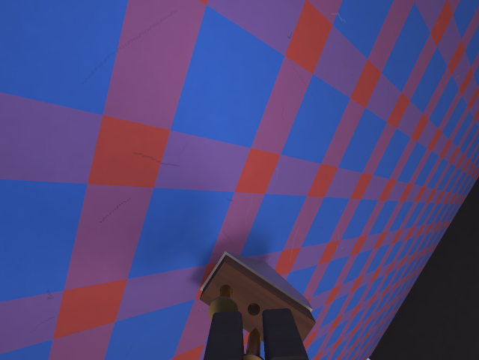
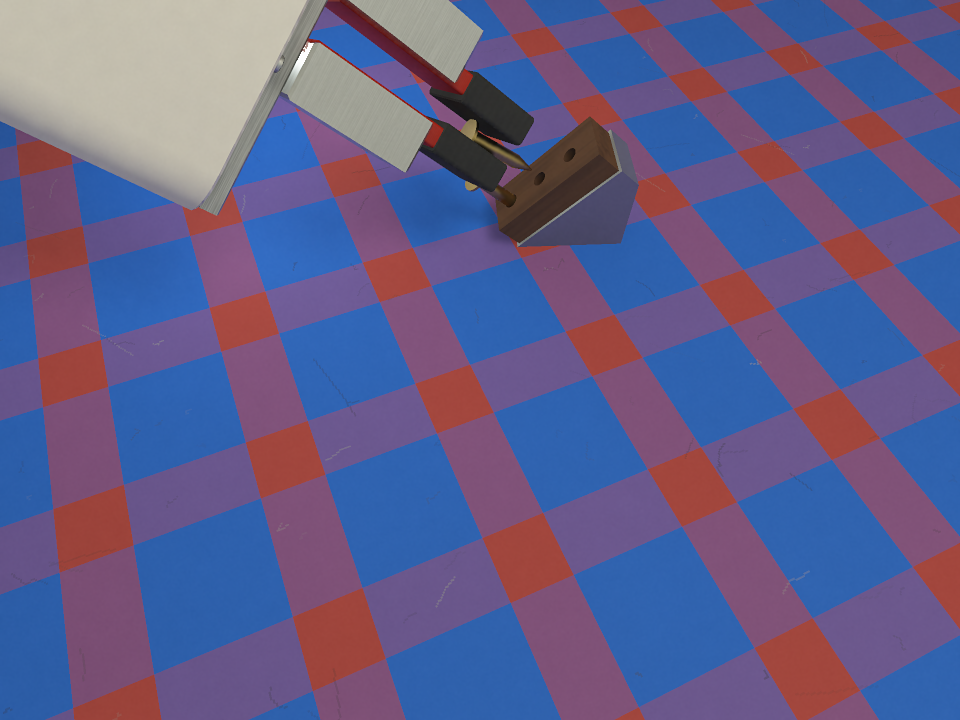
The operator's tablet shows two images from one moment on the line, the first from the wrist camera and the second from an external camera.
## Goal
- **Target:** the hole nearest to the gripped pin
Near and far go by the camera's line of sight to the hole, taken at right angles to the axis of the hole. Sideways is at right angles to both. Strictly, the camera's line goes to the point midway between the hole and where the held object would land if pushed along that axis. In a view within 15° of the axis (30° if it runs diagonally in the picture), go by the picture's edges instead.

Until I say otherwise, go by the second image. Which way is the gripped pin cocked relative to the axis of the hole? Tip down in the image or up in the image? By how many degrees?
6 degrees up
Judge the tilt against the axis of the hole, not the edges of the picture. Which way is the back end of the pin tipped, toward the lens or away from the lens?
Away from the lens
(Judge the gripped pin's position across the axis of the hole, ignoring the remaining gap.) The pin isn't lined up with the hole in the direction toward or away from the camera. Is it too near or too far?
Too near
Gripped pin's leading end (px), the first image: (255, 328)
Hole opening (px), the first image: (253, 309)
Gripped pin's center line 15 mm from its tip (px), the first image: (253, 348)
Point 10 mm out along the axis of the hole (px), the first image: (254, 321)
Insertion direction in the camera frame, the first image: [0.01, 0.00, 1.00]
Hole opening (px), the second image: (539, 178)
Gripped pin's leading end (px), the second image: (531, 170)
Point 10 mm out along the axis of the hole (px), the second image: (520, 165)
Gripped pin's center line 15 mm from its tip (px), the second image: (498, 151)
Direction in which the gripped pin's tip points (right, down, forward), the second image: [0.80, 0.27, 0.54]
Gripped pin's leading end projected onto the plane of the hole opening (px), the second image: (545, 180)
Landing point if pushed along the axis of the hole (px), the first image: (254, 318)
